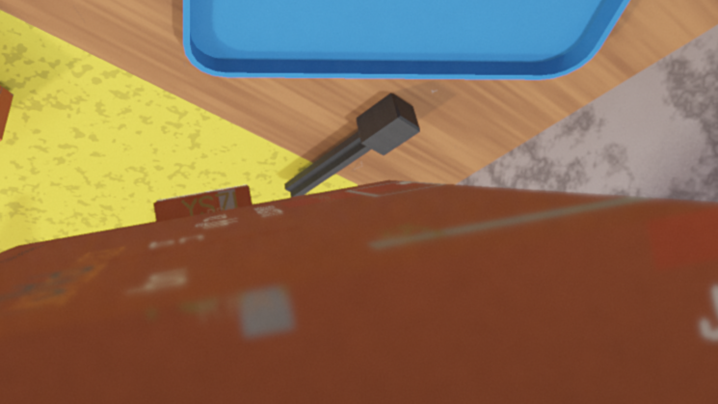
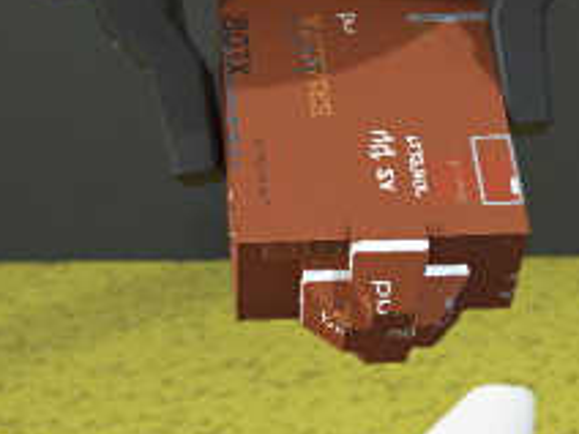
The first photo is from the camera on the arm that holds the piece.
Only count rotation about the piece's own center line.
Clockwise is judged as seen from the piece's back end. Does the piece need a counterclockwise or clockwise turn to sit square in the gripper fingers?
clockwise
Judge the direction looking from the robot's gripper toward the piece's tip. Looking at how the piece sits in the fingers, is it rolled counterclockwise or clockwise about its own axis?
counterclockwise
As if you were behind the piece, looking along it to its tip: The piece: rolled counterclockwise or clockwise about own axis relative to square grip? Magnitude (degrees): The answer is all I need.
counterclockwise, 10°
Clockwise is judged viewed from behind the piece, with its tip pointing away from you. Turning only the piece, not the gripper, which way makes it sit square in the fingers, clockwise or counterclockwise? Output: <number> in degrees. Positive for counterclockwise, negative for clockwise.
-10
